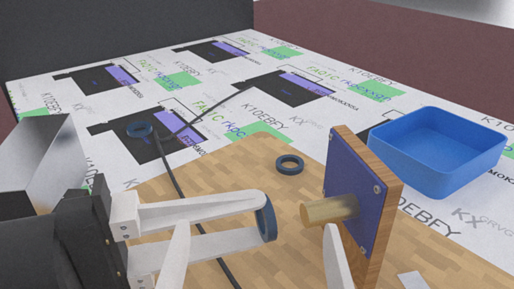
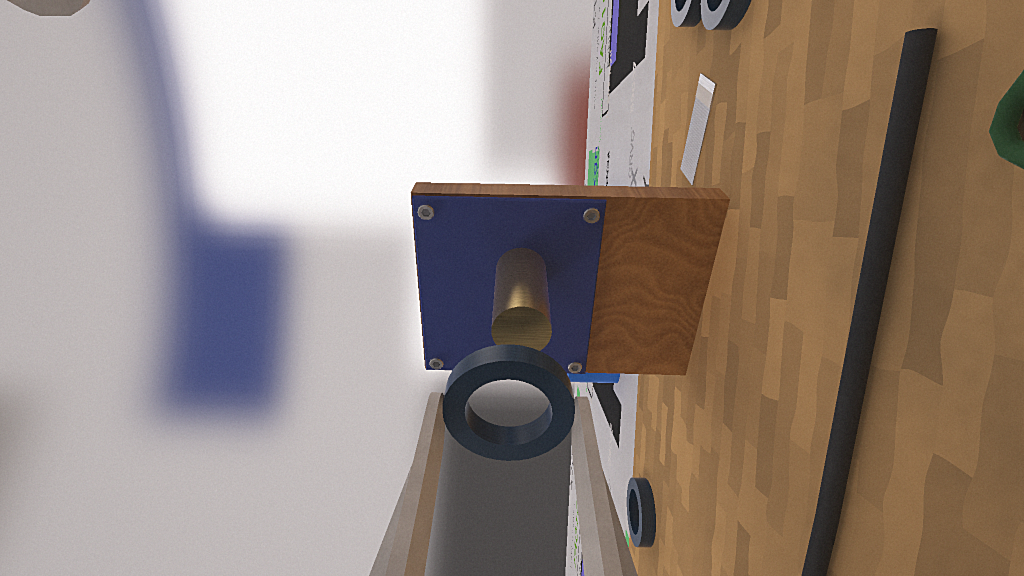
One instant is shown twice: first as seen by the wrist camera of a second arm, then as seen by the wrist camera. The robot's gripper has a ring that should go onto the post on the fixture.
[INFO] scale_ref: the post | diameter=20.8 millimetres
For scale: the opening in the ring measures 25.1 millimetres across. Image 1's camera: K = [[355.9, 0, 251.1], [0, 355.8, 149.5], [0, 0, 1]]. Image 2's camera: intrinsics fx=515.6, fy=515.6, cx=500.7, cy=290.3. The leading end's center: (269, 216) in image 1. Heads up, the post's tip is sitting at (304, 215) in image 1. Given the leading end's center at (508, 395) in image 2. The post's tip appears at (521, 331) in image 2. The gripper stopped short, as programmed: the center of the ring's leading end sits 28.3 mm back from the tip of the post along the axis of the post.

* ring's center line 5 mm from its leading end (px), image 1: (263, 218)
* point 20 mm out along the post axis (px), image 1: (280, 220)
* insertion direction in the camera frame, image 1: [0.96, -0.16, 0.21]
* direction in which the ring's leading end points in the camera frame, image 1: [0.96, -0.18, 0.23]
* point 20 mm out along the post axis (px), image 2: (521, 369)
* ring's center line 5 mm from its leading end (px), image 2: (508, 407)
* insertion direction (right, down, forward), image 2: [0.03, -0.51, 0.86]
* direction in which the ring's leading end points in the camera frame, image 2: [0.03, -0.49, 0.87]
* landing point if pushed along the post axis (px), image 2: (510, 339)
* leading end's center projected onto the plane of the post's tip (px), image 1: (302, 209)
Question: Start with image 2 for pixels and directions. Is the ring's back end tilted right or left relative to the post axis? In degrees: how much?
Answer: 0 deg
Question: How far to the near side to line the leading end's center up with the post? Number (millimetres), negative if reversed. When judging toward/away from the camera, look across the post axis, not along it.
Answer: 3
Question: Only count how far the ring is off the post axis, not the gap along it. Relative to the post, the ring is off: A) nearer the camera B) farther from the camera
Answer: B
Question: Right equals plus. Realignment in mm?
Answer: 4 mm
